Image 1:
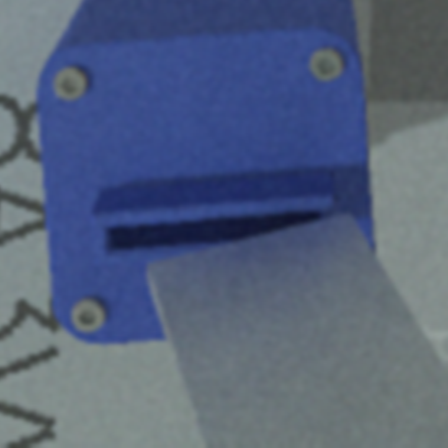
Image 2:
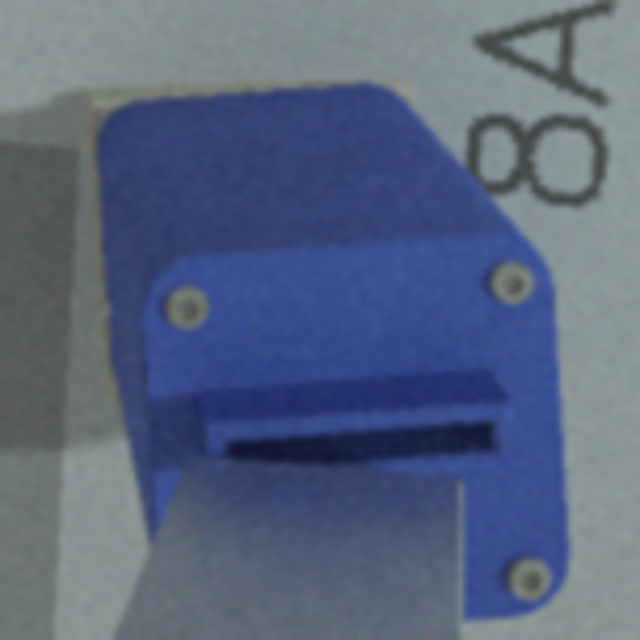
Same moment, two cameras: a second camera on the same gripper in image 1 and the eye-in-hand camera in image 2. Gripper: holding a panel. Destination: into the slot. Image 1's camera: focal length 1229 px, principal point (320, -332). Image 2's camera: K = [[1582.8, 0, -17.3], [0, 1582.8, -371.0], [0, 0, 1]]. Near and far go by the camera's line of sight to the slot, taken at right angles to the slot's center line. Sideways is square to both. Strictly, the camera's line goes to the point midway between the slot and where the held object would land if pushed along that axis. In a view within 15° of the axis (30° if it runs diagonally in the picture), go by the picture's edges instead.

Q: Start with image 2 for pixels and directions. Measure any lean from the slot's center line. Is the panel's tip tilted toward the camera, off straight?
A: No.
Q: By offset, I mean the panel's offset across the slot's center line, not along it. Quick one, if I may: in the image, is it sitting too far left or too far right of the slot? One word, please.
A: left
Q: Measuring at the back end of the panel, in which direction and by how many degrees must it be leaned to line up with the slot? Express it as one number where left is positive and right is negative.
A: -13.4°
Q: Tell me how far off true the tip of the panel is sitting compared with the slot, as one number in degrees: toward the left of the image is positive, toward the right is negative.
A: -13.4°
